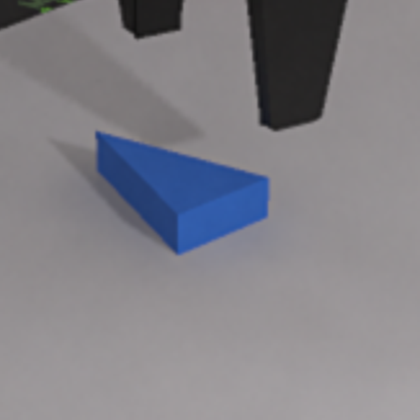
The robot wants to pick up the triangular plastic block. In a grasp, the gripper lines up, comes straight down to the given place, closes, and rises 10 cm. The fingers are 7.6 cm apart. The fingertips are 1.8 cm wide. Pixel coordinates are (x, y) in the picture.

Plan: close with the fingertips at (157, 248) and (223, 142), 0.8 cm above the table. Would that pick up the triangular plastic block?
Yes.
